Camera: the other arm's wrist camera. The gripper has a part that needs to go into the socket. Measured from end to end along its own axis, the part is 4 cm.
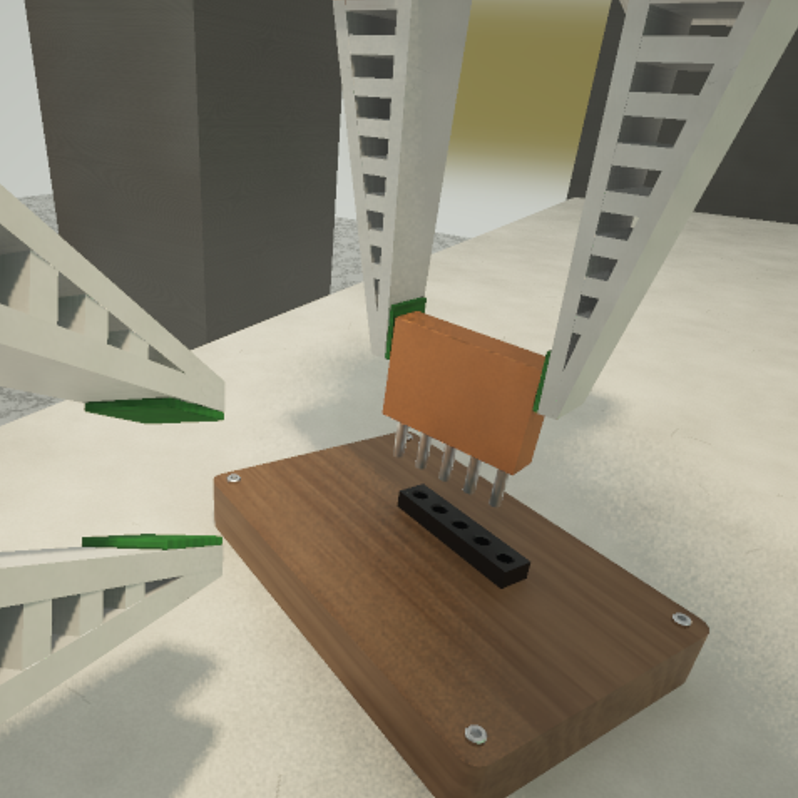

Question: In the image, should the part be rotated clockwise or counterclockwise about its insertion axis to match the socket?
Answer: clockwise
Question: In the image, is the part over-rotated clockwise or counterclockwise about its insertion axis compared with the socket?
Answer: counterclockwise
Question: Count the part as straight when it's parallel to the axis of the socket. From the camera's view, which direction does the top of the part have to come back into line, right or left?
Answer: Left
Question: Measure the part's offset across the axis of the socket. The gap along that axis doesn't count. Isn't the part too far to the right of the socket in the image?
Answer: No
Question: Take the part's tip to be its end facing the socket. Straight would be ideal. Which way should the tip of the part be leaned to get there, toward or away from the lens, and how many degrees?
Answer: Toward the lens, 2°
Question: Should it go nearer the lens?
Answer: Yes
